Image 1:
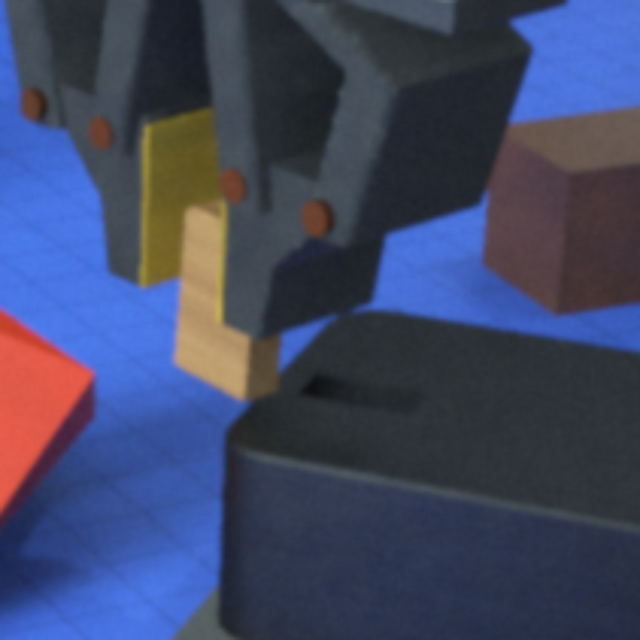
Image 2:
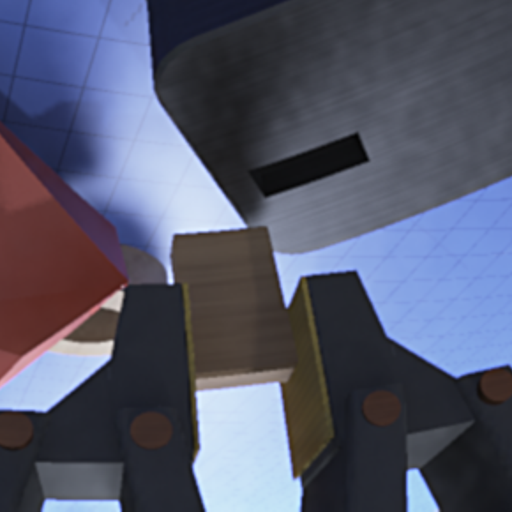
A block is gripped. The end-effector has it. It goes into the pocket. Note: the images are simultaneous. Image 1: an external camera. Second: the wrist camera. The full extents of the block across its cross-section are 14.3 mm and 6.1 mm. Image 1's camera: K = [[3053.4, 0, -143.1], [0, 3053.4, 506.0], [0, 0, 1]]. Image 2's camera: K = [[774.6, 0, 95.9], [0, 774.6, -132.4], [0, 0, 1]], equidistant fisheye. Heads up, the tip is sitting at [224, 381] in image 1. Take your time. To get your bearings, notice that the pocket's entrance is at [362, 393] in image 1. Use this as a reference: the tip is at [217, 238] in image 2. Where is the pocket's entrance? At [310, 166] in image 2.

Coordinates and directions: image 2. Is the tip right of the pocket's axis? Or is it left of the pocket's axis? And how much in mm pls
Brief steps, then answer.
Tip at [217, 238], pocket at [310, 166]
Gap along the axis ≈ 1.9 mm
Pushed straight in, it lands at [216, 228]
Its miss has a component of 103.2 px left
Scale that way ≈ 6.87 px/mm
Offset = 103.2 / 6.87 = 15.0 mm
=> Left, 15.0 mm
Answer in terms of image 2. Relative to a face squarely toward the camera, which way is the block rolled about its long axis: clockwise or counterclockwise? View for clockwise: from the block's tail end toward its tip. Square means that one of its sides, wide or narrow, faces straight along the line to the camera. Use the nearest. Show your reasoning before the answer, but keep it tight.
Across its tip, its midline runs from [174, 241] to [260, 234]
Square to the camera, that would run from [174, 246] to [260, 230]
So it's rolled about 12° clockwise
=> Clockwise
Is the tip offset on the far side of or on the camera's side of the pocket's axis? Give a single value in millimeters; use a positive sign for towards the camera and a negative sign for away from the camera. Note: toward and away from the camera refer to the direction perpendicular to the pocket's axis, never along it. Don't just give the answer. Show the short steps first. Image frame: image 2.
Image 2: tip at [217, 238], pocket at [310, 166]
Image 1: tip at [224, 381], pocket at [362, 393]
Let g be the gap along the axis, d the offset away from image 2's camera, and s the offset to the right in image 2
s ≈ -15.0 mm
In image 2 it looks 7.4 mm out along the axis: 0.82 g + 0.58 d + 0.05 s = 7.4
In image 1 it looks 0.8 mm out along the axis: 0.91 g - 0.35 d - 0.2 s = 0.8
Solving: g = 1.9 mm, d = 11.3 mm
=> -11.3
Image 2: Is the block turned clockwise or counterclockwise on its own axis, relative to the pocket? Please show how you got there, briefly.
Across its tip, its midline runs from [174, 241] to [260, 234]
Matched to the pocket, that would run from [177, 251] to [258, 224]
So it's rolled about 27° clockwise
=> Clockwise
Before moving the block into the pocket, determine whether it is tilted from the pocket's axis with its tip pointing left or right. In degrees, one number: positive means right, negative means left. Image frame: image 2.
-3
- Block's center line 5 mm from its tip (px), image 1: [227, 348]
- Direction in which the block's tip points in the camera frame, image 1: [-0.02, 0.89, 0.46]
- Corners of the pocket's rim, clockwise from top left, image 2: [247, 171], [358, 131], [370, 161], [265, 198]
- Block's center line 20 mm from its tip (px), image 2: [238, 355]
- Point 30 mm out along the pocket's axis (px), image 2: [353, 358]
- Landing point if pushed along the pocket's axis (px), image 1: [224, 393]
